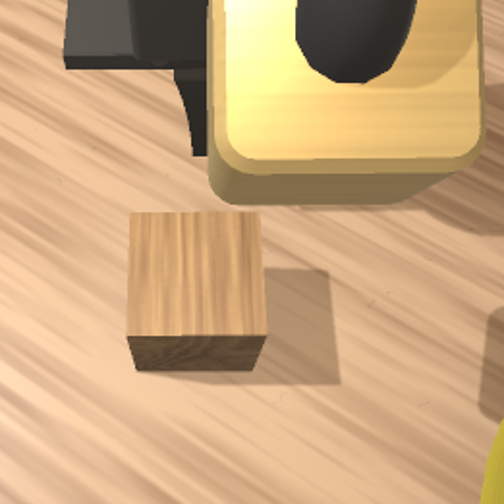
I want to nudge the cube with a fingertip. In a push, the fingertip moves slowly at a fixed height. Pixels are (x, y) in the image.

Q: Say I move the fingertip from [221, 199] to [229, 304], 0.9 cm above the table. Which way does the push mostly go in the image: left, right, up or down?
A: down

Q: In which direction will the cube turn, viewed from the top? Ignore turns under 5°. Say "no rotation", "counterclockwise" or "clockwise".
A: clockwise
